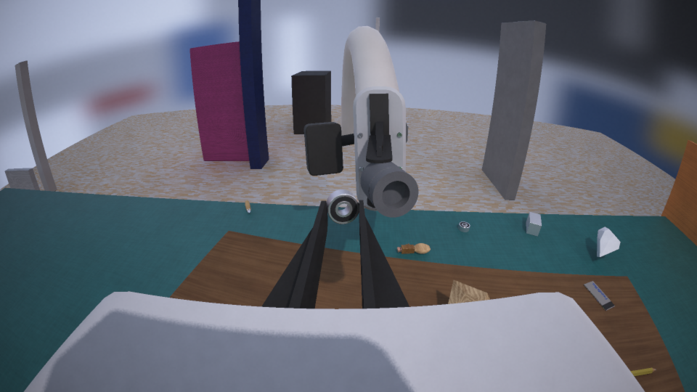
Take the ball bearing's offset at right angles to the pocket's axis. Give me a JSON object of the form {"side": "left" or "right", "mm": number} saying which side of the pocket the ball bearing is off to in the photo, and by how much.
{"side": "left", "mm": 34.3}
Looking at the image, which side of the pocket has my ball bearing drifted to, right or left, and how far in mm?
Left, 34.3 mm
